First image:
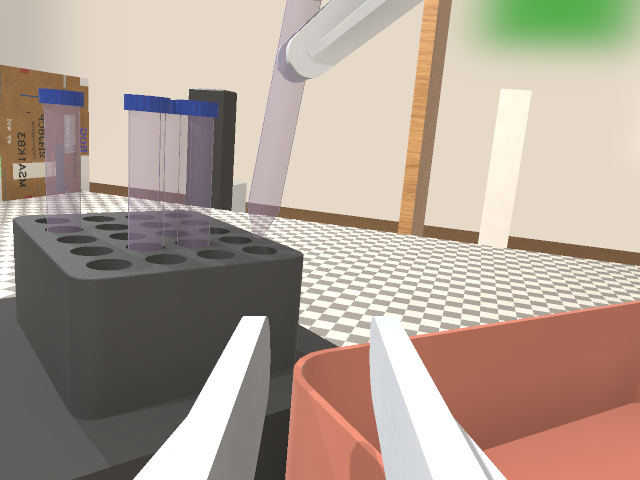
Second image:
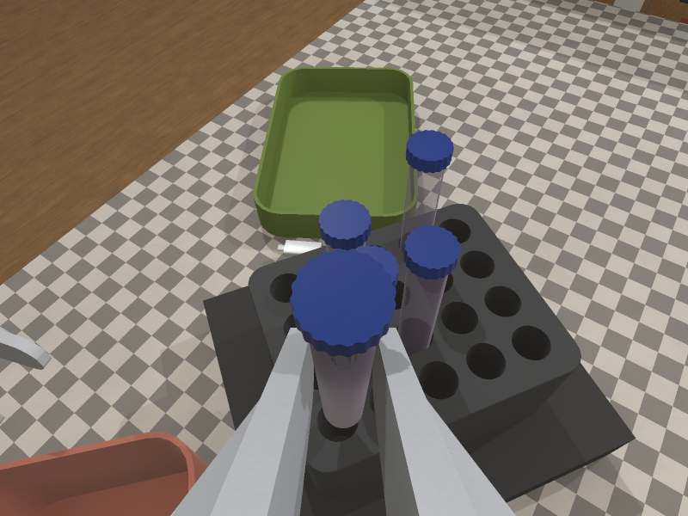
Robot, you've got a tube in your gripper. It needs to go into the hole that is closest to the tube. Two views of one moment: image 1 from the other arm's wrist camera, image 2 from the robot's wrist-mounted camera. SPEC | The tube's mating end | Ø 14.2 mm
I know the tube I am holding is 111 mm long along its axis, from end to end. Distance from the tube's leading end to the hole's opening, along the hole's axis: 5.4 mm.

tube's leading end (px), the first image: (257, 237)
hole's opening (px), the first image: (260, 250)
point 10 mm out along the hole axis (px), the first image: (261, 228)
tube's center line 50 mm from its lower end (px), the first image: (279, 124)
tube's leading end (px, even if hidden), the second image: (343, 413)
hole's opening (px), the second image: (337, 420)
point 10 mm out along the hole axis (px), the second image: (336, 411)
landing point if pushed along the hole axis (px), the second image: (343, 418)
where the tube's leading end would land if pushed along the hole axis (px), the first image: (257, 249)

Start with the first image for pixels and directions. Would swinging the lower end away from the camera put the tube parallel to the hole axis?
yes

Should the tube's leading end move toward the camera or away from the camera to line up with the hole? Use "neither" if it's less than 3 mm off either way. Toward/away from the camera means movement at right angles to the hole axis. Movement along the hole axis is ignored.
neither

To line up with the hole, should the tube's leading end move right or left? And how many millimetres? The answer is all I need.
right, 1 mm

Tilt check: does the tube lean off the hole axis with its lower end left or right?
left
